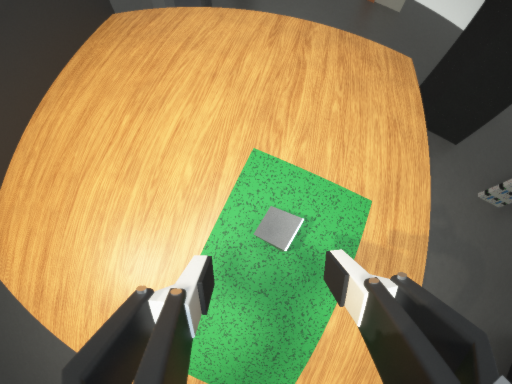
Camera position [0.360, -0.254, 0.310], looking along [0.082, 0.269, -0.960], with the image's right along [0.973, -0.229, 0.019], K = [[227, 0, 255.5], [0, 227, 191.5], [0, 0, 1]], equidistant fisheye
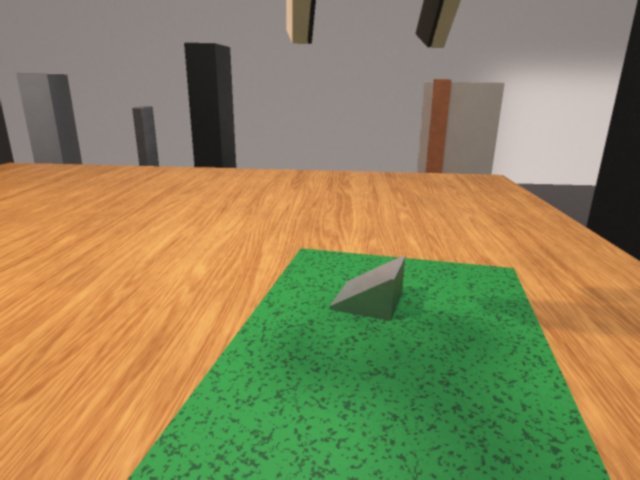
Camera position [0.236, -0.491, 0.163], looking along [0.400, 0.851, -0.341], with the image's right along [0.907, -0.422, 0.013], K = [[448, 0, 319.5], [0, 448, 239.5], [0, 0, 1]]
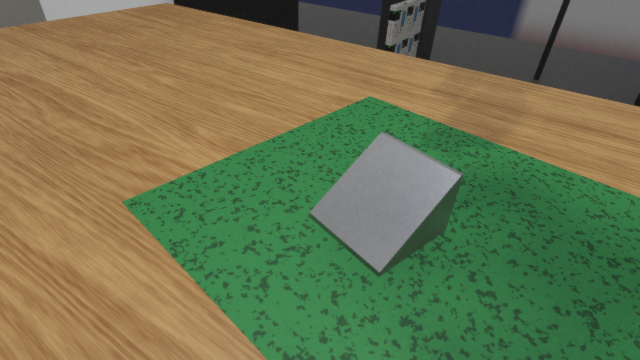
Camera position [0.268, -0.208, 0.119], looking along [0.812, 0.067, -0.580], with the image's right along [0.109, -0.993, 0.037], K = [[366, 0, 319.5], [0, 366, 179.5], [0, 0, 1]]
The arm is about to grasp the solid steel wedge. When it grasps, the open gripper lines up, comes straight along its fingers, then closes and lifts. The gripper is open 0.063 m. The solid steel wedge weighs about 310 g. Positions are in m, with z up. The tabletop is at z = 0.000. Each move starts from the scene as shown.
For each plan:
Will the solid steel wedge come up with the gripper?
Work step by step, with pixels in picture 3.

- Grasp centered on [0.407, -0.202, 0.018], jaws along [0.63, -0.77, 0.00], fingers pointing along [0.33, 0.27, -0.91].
Open fingertips: [272, 205] and [383, 165]
Their height above the table: 0.018 m
Way in: a finger hits the solid steel wedge at [421, 153].
Answer: No

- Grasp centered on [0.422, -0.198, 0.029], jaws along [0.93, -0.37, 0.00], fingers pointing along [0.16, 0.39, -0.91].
Open fingertips: [294, 177] and [354, 121]
Their height above the table: 0.029 m
Way in: clear.
Between the pads: nothing. They close 0.006 m to the side of it.
Answer: No
